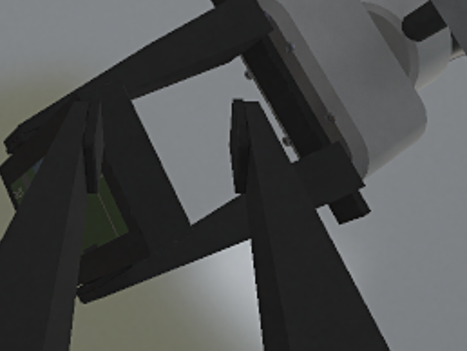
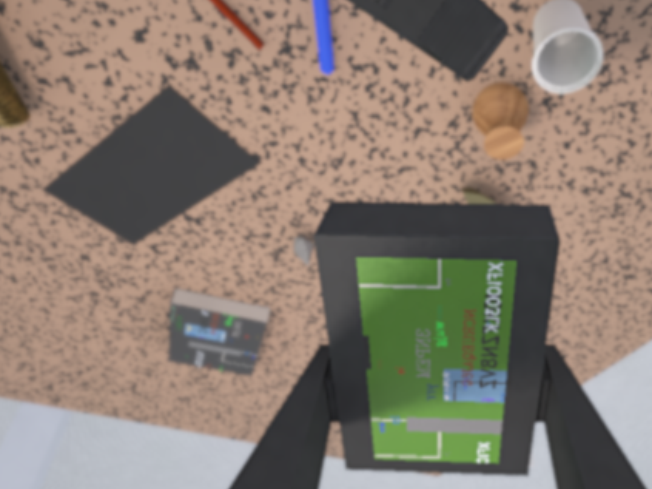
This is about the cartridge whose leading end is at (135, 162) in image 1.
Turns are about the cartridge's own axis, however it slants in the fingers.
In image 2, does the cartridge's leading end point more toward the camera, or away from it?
toward
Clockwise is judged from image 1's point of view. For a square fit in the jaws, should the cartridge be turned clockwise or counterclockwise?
counterclockwise
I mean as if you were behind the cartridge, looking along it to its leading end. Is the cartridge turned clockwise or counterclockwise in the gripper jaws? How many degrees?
2° counterclockwise
